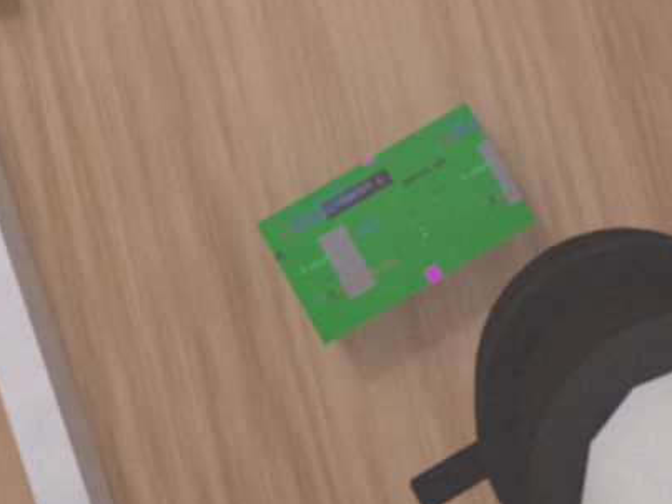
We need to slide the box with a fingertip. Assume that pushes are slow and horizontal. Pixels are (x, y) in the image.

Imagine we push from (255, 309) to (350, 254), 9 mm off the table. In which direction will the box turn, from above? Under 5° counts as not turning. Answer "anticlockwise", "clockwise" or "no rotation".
no rotation
